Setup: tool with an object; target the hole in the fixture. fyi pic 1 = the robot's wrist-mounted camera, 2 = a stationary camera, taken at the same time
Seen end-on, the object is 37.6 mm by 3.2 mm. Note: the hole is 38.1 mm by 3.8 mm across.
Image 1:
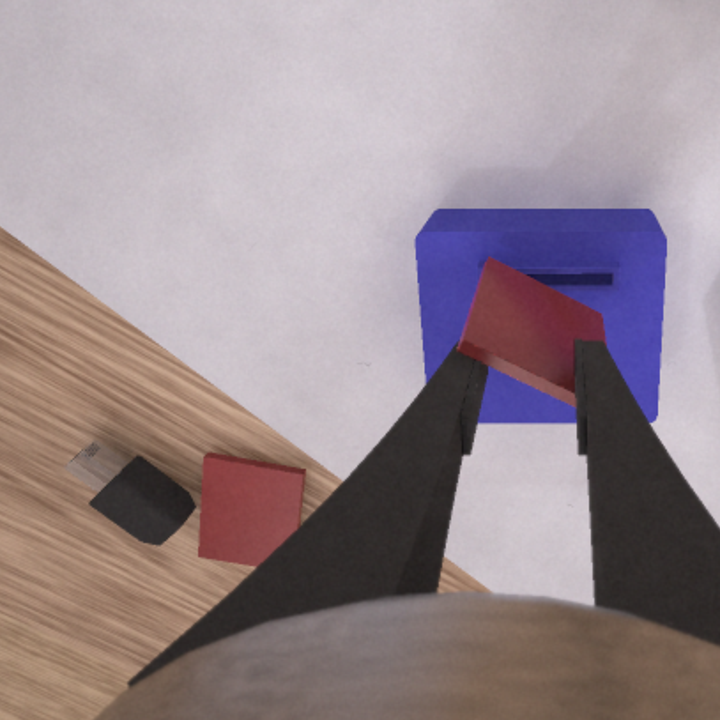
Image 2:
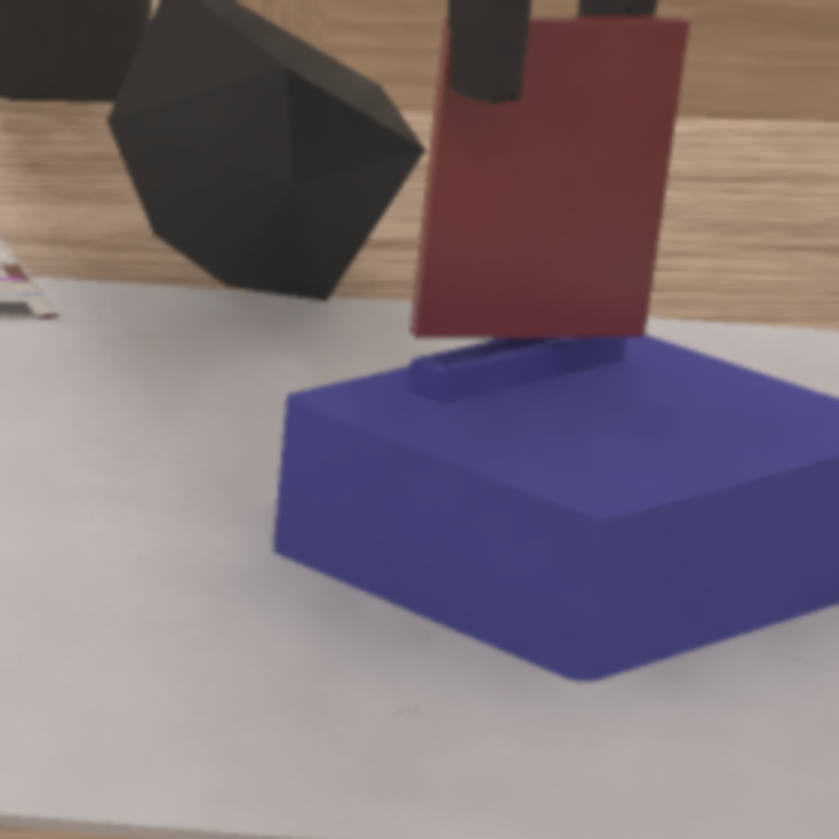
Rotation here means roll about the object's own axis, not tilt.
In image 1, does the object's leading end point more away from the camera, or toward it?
Away
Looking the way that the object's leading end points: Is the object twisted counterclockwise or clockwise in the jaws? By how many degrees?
Clockwise, 29°
